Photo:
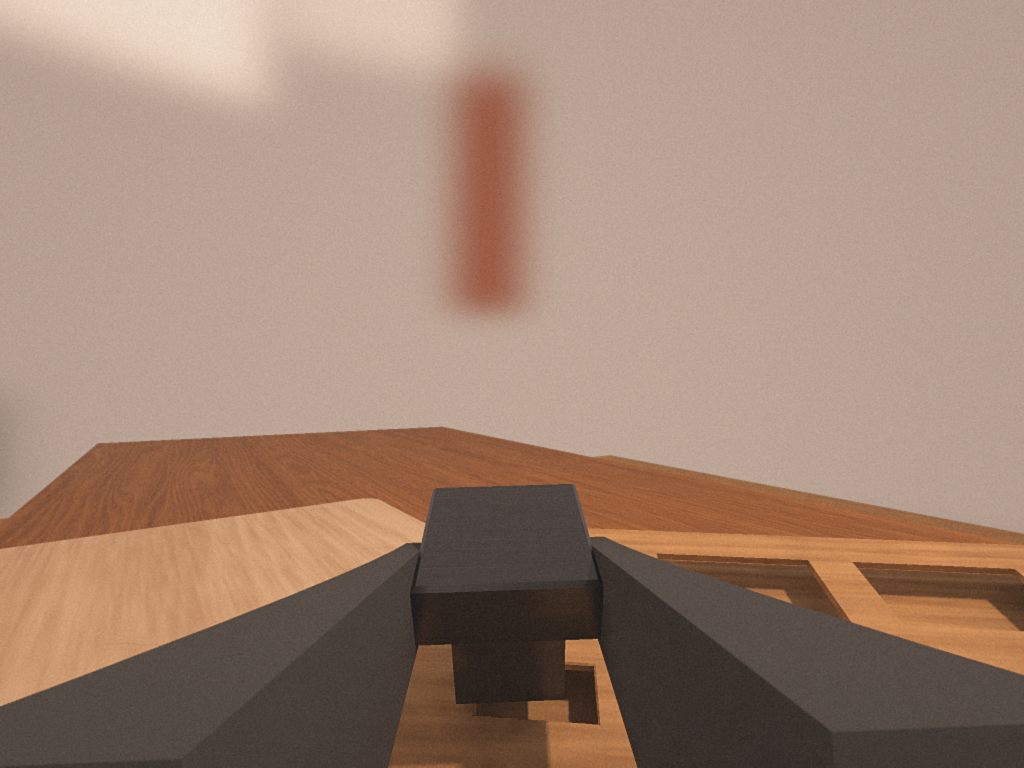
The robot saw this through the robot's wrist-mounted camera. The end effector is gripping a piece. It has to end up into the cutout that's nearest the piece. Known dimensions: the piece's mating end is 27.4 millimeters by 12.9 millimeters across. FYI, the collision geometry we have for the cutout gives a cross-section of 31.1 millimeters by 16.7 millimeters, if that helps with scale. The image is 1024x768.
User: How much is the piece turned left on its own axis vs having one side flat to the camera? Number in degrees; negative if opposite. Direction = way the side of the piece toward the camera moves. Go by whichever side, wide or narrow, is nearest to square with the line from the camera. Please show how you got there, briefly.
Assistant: Across its tip, its midline runs from [462, 684] to [556, 680]
Square to the camera, that would run from [462, 684] to [556, 680]
So it's rolled about 0°
Answer: 0

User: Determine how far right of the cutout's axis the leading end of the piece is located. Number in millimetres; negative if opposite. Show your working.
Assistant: Tip at [509, 682], cutout at [536, 688]
Gap along the axis ≈ 1.5 mm
Pushed straight in, it lands at [509, 686]
Its miss has a component of 27.2 px left
Scale that way ≈ 3.76 px/mm
Offset = 27.2 / 3.76 = 7.2 mm
Answer: -7.2

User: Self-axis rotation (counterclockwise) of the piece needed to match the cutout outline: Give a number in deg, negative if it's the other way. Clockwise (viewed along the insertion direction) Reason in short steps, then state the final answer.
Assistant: Across its tip, its midline runs from [462, 684] to [556, 680]
Matched to the cutout, that would run from [463, 679] to [556, 685]
So it's rolled about 7° counterclockwise
Answer: -7

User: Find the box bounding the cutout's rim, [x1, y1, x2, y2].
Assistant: [473, 657, 598, 723]

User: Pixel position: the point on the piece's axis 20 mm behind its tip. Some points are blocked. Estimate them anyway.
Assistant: [508, 624]

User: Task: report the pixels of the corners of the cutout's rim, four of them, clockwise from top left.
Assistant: [483, 657], [594, 665], [598, 723], [473, 714]

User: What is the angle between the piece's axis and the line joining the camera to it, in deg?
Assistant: 39

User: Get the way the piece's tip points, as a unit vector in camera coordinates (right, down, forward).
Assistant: [0.02, 0.94, 0.34]

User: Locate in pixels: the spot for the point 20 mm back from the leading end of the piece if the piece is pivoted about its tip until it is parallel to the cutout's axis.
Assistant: [508, 624]
